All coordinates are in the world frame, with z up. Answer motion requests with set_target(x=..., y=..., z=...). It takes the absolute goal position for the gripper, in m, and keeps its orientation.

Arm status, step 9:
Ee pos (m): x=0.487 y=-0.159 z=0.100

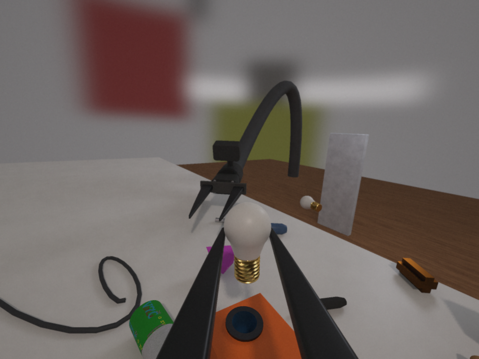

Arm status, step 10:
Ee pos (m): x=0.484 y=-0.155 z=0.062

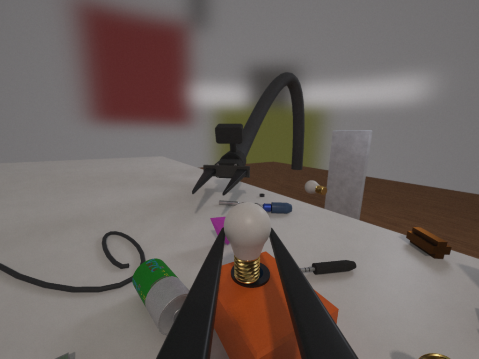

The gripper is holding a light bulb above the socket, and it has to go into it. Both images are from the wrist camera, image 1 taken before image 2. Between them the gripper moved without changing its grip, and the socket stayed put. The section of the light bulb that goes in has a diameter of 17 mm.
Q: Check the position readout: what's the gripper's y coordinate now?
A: -0.155 m
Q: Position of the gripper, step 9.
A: x=0.487 y=-0.159 z=0.100
